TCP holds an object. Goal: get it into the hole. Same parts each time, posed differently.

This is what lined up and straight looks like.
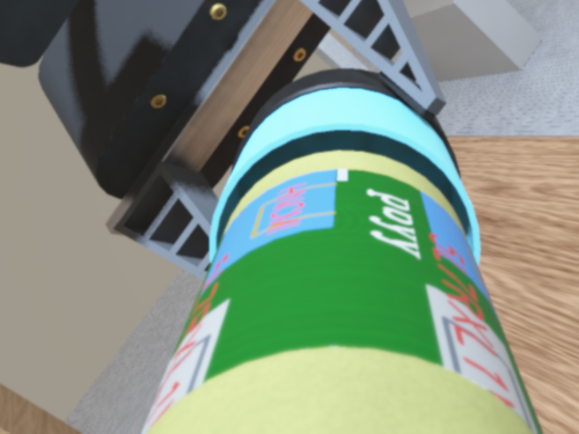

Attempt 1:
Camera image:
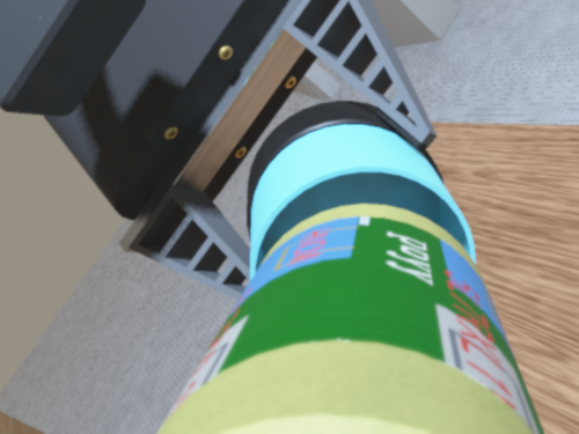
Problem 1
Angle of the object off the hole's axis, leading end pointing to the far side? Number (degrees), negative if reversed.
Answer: 13

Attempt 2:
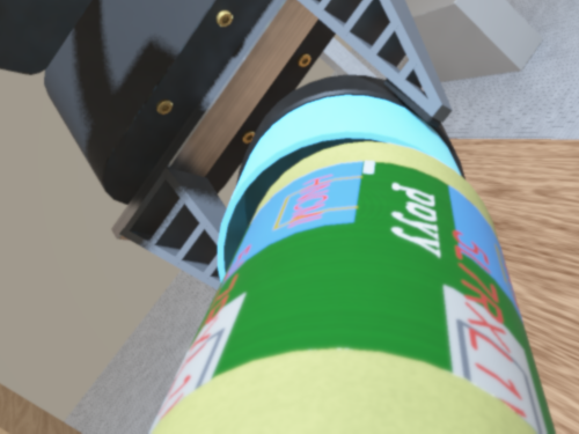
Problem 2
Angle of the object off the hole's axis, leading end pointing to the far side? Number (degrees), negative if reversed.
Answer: -1
